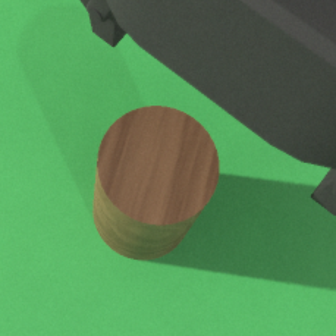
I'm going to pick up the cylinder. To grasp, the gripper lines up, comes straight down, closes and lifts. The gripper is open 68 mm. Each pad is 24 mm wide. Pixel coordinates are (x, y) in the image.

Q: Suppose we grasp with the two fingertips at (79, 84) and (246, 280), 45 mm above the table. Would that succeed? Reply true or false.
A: true
